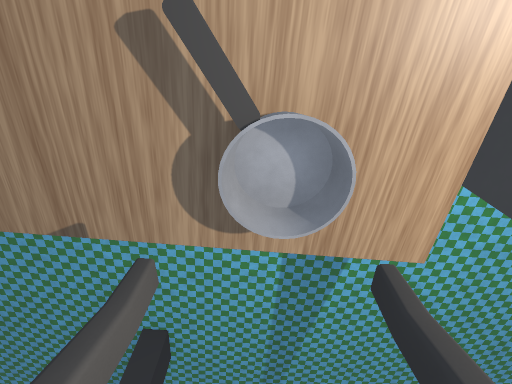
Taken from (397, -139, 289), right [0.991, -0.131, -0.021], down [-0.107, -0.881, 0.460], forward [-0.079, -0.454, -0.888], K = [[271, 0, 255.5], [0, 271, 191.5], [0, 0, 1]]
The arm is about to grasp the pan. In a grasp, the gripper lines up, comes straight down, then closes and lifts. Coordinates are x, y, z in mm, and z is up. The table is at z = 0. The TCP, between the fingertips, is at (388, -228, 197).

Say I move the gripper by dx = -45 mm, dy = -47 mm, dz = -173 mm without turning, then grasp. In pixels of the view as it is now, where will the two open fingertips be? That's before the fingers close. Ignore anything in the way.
(183, 194) and (271, 196)

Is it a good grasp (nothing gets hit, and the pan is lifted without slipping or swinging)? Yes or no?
No

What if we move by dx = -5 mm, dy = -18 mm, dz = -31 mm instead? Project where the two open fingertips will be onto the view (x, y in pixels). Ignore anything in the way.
(176, 257) and (343, 261)

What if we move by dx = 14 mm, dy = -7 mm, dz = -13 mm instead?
(197, 262) and (392, 267)

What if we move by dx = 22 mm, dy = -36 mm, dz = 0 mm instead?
(220, 322) and (414, 327)

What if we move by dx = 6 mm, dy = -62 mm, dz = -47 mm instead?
(214, 288) and (352, 292)

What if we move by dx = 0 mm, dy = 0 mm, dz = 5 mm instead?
(152, 279) and (377, 285)

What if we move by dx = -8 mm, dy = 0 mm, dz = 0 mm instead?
(140, 273) and (355, 279)

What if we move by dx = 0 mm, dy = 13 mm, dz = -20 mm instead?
(162, 224) and (360, 228)

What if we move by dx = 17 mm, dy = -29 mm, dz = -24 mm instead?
(213, 277) and (384, 281)
